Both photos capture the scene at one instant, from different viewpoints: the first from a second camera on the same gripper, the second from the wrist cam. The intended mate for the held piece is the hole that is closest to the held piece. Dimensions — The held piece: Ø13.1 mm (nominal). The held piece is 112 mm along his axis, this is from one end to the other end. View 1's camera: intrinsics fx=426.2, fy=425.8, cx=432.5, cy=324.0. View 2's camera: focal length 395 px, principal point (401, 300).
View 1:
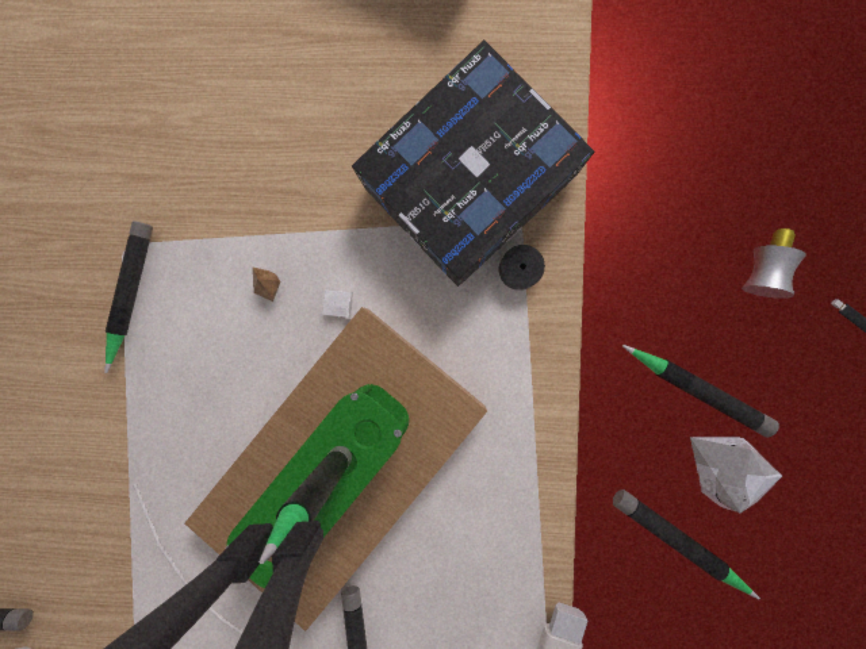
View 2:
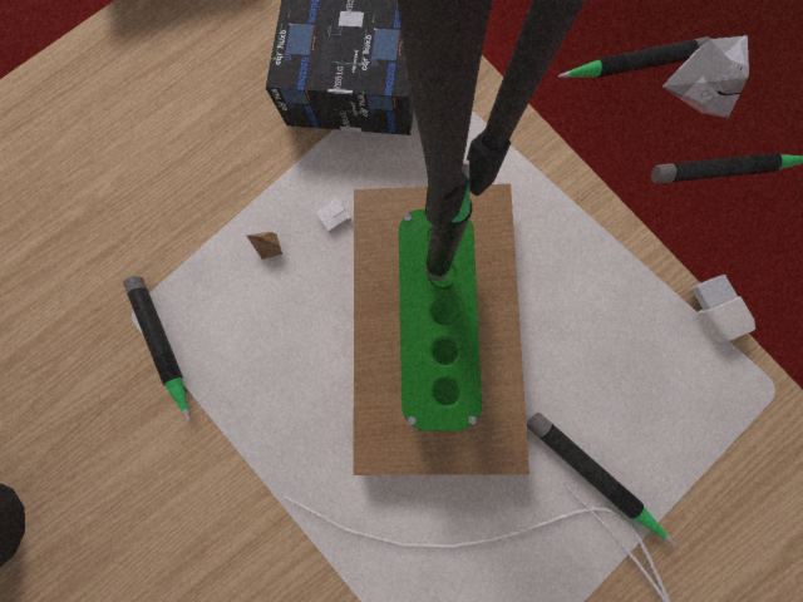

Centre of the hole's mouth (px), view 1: (342, 463)
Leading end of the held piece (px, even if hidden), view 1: (340, 457)
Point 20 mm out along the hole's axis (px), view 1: (332, 475)
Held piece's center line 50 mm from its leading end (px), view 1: (316, 488)
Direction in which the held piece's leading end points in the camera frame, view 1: [-0.01, 0.03, 1.00]
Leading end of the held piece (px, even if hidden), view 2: (436, 270)
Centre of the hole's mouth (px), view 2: (442, 274)
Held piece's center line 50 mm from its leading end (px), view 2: (445, 239)
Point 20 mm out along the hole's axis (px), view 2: (444, 265)
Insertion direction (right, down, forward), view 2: [0.05, 0.16, 0.99]
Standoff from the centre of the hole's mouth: 0.8 mm
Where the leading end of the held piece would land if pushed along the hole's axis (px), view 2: (436, 270)
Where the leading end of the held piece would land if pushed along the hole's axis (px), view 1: (340, 456)

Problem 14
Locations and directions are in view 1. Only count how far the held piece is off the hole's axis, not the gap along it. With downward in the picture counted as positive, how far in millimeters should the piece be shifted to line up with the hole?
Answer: +3.9 mm

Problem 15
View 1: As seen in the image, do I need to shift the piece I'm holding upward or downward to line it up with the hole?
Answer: downward

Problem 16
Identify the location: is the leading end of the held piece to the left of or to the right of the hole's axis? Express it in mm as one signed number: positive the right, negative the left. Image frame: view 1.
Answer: -1.0

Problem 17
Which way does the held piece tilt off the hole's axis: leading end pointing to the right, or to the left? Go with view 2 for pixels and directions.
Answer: Left

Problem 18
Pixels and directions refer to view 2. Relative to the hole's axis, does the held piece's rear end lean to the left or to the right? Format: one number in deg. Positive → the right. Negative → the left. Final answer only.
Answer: 2

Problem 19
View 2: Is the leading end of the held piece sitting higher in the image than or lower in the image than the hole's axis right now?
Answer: Higher
